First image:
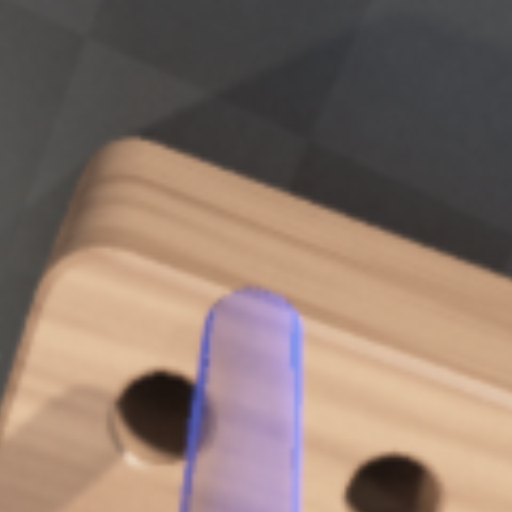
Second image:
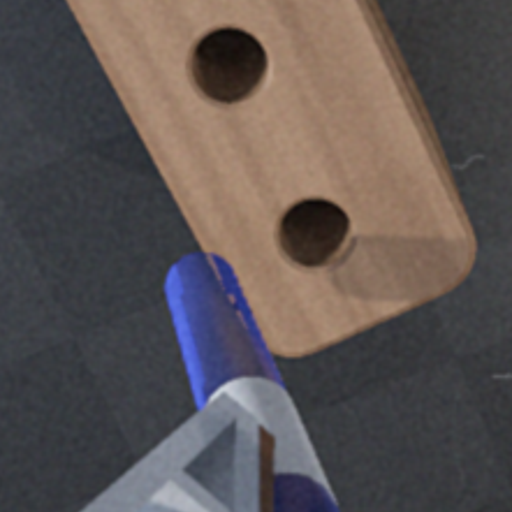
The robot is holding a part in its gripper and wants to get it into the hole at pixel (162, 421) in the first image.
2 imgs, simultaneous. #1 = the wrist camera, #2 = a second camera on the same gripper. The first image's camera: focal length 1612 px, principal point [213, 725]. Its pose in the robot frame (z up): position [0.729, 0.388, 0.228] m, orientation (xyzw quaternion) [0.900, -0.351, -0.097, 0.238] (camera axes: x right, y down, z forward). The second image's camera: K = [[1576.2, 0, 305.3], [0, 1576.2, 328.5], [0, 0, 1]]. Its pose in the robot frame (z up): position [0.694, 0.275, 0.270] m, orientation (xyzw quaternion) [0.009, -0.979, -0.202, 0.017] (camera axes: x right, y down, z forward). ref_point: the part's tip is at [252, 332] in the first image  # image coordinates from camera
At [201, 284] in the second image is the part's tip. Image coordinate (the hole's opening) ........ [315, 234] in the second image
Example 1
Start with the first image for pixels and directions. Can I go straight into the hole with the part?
Not yet. Tilt the part's back end 2.2 deg to the right and 8.7 deg toward the viewer, pivoting on its tip. Move the part 8.9 mm to the left and 13.3 mm away from the viewer. Then guide it straight in.
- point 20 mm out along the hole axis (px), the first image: [155, 490]
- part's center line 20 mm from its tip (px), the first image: [245, 431]
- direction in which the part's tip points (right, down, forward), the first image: [0.05, -0.62, 0.78]
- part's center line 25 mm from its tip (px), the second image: [223, 345]
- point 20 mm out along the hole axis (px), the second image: [321, 287]
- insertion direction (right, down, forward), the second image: [-0.03, -0.40, 0.92]
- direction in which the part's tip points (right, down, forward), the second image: [-0.17, -0.32, 0.93]
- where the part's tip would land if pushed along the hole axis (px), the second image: [203, 254]
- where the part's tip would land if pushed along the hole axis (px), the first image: [251, 300]

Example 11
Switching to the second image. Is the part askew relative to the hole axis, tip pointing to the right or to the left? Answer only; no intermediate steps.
left

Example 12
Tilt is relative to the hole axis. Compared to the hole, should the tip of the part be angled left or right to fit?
Right.

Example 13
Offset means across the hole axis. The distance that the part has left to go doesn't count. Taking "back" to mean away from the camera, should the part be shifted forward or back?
forward

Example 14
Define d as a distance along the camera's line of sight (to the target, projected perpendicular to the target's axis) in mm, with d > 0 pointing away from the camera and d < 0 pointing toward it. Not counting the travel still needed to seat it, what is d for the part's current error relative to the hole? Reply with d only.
2.9
